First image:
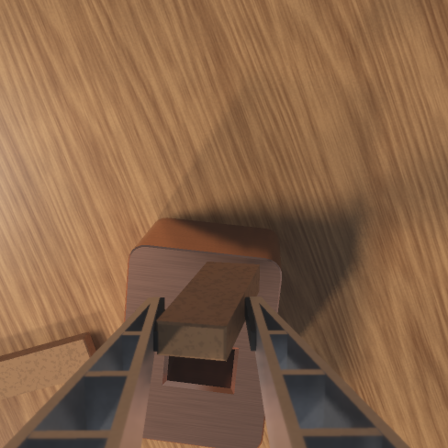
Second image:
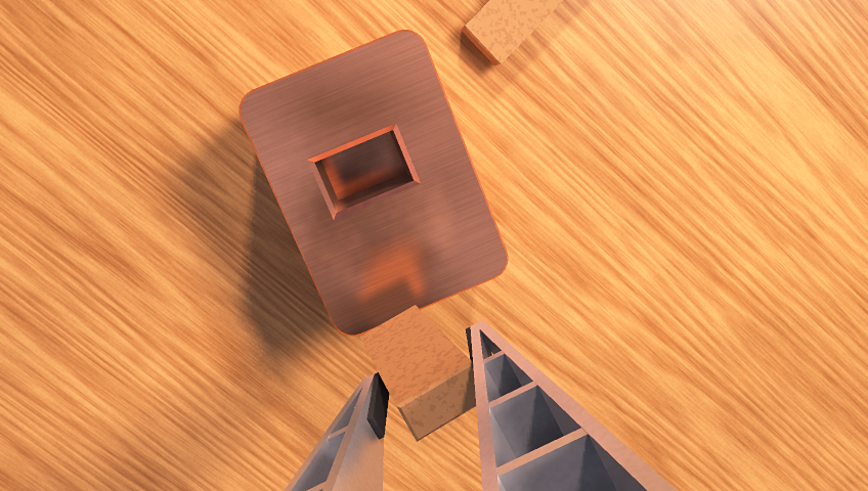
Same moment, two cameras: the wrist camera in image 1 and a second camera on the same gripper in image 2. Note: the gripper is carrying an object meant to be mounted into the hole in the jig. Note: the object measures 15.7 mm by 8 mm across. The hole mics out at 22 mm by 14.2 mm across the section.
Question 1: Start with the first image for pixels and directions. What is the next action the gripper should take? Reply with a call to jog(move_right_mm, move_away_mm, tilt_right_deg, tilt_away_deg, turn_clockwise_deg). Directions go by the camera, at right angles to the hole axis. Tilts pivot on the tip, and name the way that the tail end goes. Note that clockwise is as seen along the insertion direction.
jog(-4.1, 39.1, 7, -1, 5)
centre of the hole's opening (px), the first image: (200, 366)
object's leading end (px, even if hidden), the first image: (233, 275)
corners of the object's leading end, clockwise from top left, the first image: (209, 262), (258, 265), (257, 288), (209, 285)
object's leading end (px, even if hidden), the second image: (394, 333)
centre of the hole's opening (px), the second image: (364, 171)
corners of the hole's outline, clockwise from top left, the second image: (314, 162), (393, 129), (414, 181), (336, 213)
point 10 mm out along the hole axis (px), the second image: (365, 175)
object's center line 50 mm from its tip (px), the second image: (441, 398)
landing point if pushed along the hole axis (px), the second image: (391, 316)
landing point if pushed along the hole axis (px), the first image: (236, 260)
